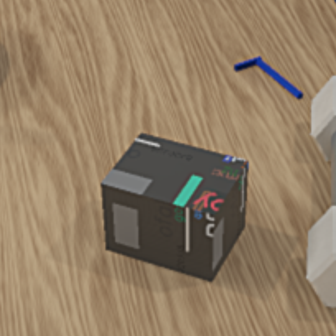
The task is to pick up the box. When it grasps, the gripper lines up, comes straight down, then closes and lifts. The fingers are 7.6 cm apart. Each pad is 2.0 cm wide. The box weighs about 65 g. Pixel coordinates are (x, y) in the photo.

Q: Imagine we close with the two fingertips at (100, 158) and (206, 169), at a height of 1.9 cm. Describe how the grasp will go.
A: The fingers miss it, and close on air.
